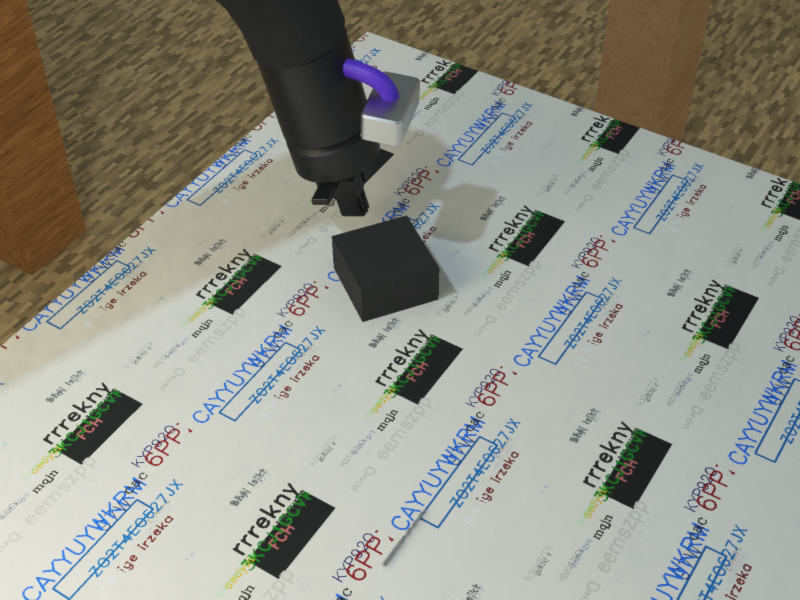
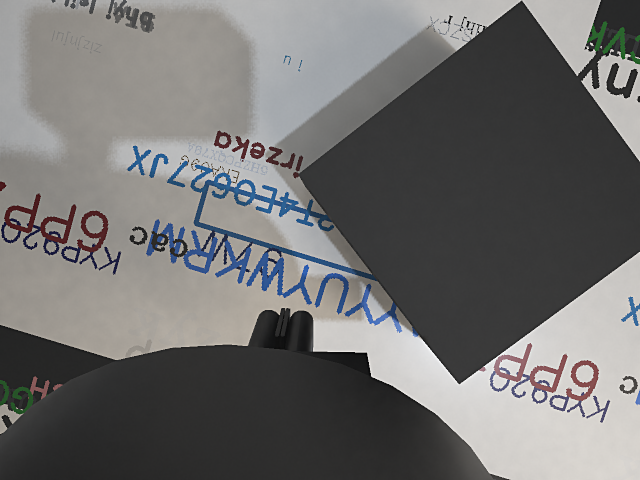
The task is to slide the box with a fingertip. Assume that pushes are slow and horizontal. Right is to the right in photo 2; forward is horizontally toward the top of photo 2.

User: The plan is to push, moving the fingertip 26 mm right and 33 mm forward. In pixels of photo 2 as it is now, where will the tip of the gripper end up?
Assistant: (382, 222)

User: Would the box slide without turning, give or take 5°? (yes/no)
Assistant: no

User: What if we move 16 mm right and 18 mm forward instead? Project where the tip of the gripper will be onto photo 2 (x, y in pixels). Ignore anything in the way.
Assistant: (347, 278)

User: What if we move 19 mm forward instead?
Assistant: (286, 274)

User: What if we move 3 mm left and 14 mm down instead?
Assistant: (281, 330)

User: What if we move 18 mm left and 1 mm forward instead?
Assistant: (221, 339)

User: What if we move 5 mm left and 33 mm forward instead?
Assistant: (266, 224)

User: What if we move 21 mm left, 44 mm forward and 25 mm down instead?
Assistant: (231, 190)

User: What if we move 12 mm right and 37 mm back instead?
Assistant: (329, 476)

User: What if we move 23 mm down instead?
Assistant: (293, 323)
